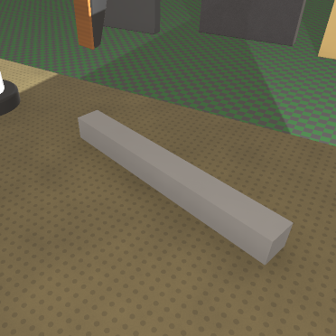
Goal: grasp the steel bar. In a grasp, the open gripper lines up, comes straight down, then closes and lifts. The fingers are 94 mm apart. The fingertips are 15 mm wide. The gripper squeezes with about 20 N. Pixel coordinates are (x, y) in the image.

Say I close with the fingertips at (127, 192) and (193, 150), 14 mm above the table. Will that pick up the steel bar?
Yes.
